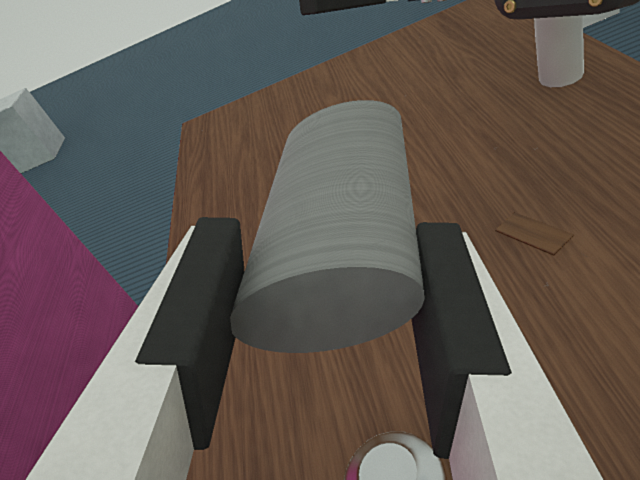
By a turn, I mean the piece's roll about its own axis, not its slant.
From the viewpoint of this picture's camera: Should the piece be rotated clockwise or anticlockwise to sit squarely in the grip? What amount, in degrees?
20° clockwise
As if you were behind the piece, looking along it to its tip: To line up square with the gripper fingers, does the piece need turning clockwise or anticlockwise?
Clockwise
